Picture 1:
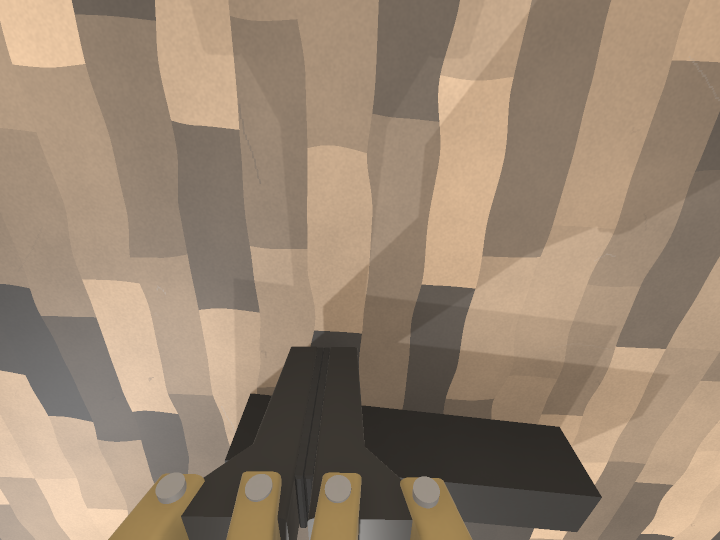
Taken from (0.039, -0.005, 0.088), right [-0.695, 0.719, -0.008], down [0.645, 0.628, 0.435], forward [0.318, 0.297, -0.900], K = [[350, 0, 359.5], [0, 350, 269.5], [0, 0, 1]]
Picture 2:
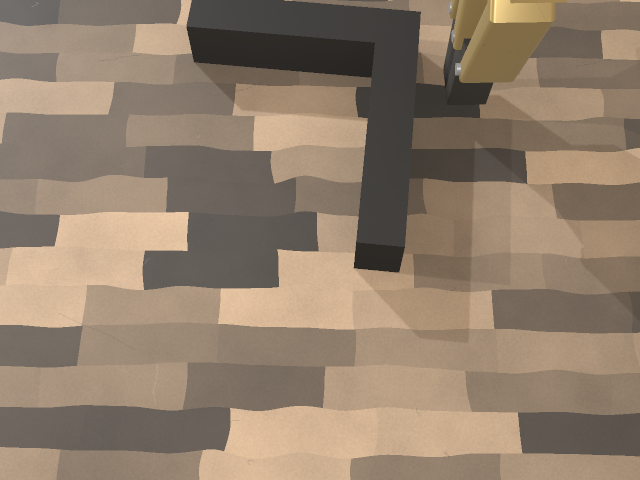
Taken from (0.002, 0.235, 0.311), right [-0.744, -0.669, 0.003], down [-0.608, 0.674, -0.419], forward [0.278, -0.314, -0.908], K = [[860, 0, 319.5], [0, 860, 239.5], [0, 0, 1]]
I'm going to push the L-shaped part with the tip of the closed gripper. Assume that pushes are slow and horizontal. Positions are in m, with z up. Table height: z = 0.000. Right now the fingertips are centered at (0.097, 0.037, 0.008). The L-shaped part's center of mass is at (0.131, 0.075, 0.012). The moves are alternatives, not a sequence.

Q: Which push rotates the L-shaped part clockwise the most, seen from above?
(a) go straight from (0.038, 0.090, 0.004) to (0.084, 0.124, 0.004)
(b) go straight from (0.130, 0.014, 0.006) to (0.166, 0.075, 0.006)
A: (a)
